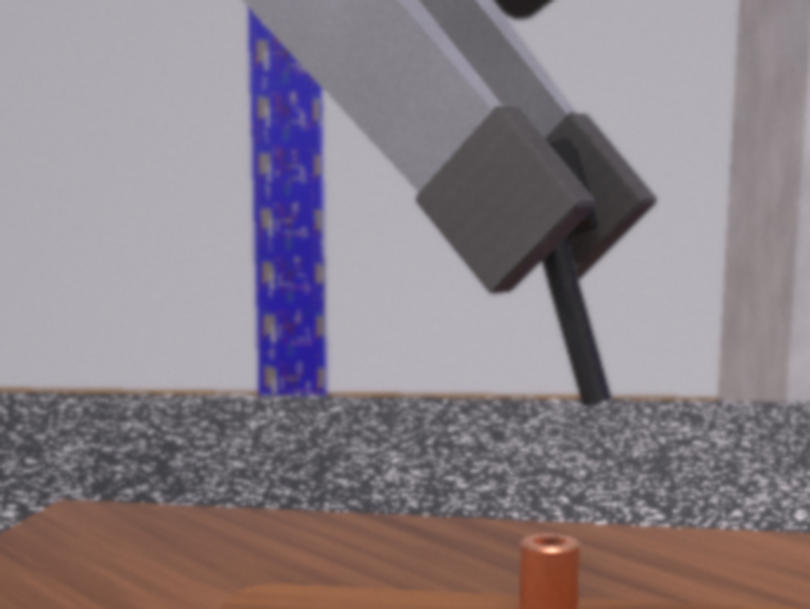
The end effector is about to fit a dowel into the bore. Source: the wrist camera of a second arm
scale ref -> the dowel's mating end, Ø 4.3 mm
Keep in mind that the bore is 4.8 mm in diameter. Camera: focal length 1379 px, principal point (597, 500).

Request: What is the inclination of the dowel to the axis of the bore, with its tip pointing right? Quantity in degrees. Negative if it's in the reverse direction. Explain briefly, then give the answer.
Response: Tip at (597, 402)
20 mm back along its center line: (557, 260)
If it were straight, that would be at (602, 254)
The difference has a component of 44.8 px left
At about 7.43 px/mm, that's 44.8 / 7.43 = 6.0 mm
Its tail end leans asin(6.0 / 20) = 17° that way, so its tip points right
So: 17
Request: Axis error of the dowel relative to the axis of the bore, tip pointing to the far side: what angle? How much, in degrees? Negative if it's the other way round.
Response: -8
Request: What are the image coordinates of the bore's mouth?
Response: (550, 541)
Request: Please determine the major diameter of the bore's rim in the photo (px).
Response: 34 px
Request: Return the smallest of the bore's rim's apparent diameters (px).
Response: 9 px
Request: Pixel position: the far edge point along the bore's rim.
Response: (550, 536)
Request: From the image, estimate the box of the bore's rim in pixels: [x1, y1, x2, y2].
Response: [533, 536, 567, 545]
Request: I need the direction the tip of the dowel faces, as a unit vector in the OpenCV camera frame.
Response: [0.27, 0.96, 0.11]
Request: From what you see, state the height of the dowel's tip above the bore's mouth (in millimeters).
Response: 20.5 mm
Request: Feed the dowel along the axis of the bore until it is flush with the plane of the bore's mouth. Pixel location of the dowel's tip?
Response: (592, 545)
